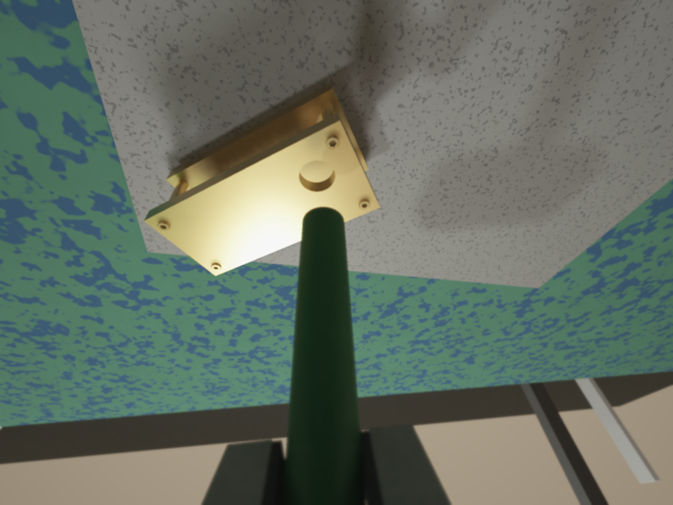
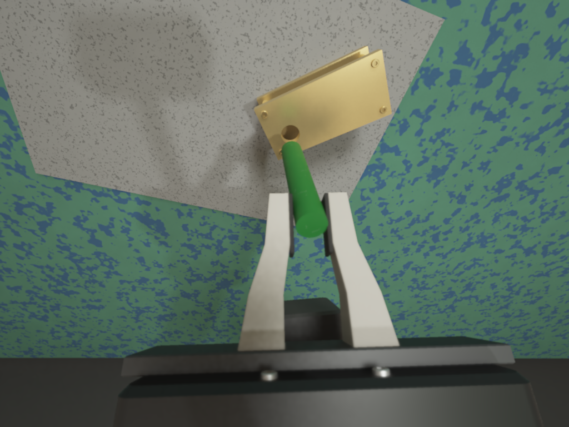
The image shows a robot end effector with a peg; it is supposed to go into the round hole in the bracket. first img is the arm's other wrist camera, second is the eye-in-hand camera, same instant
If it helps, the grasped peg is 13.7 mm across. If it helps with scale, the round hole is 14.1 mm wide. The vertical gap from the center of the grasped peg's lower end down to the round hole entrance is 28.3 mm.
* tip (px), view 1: (323,223)
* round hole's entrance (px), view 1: (317,176)
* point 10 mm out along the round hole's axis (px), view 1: (318,192)
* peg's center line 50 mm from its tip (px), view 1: (323,386)
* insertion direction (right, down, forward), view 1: [-0.09, -0.73, 0.68]
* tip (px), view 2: (291,150)
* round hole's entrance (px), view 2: (290,134)
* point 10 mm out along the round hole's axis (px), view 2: (291,139)
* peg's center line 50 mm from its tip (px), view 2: (302,190)
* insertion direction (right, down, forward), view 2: [-0.03, -0.61, 0.79]
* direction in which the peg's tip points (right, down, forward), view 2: [-0.09, -0.60, 0.80]
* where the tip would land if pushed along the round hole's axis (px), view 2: (289,135)
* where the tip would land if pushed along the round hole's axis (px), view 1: (318,174)
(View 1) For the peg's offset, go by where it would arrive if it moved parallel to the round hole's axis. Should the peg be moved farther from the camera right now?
Yes
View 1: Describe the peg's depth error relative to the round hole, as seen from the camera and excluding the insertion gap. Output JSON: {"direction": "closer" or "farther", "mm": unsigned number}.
{"direction": "closer", "mm": 1}
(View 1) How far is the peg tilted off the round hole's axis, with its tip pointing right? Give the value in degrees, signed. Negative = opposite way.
3
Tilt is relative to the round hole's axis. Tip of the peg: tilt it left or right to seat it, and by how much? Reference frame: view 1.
Left by 3°
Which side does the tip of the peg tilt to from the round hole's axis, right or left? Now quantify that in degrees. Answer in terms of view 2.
left, 3°
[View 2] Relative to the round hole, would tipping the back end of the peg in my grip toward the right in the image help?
No
